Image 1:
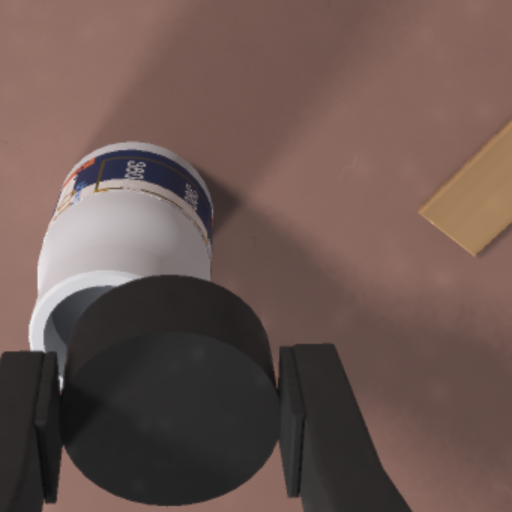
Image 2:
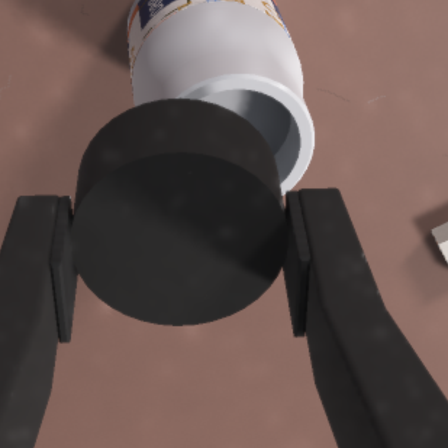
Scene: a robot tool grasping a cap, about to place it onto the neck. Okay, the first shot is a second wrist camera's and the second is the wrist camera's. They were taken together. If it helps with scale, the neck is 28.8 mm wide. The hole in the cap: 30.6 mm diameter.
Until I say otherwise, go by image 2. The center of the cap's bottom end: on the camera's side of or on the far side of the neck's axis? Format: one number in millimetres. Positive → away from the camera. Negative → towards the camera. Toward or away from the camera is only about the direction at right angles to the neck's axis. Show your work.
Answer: Image 2: leading end at (178, 185), neck at (233, 149)
Image 1: leading end at (168, 361), neck at (111, 344)
Let g be the gap along the axis, d the offset away from image 2's camera, and s the offset to the right in image 2
s ≈ -10.5 mm
In image 2 it looks 3.5 mm out along the axis: 0.54 g + 0.84 d + 0.05 s = 3.5
In image 1 it looks 1.1 mm out along the axis: 0.58 g - 0.76 d + 0.29 s = 1.1
Solving: g = 7.3 mm, d = 0.1 mm
=> 0.1

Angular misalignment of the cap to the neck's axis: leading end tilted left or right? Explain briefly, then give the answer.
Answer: Leading end at (178, 185)
10 mm back along its center line: (179, 220)
If it were straight, that would be at (183, 220)
The difference has a component of 4.6 px left
At about 6.28 px/mm, that's 4.6 / 6.28 = 0.7 mm
Its back end leans asin(0.7 / 10) = 4° that way, so its leading end points right
=> right

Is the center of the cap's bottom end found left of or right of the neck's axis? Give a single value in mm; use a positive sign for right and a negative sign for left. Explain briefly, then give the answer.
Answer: Leading end at (178, 185), neck at (233, 149)
Gap along the axis ≈ 7.3 mm
Pushed straight on, it lands at (174, 161)
Its miss has a component of 60.3 px left
Scale that way ≈ 5.76 px/mm
Offset = 60.3 / 5.76 = 10.5 mm
=> -10.5
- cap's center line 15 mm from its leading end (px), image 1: (170, 419)
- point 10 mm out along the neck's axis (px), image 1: (104, 378)
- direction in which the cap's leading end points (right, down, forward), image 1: [-0.01, -0.55, 0.83]
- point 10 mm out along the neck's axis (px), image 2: (241, 181)
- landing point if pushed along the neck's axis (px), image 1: (171, 336)

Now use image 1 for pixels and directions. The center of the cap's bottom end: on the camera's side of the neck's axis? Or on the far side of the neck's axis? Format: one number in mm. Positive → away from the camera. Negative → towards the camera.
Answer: -3.3

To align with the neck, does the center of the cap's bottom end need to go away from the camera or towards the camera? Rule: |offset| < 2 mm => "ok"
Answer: away
